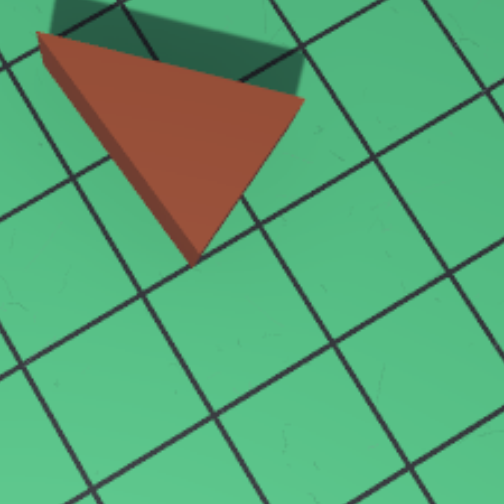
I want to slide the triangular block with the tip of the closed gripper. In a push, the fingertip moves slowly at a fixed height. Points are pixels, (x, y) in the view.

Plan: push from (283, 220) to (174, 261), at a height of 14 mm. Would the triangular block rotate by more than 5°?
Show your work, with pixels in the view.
In the view, it goes mostly left.
The center of mass is at (176, 140).
The push's line passes below the center of mass.
Pushing left, below the center of mass, turns it clockwise.
Answer: Yes
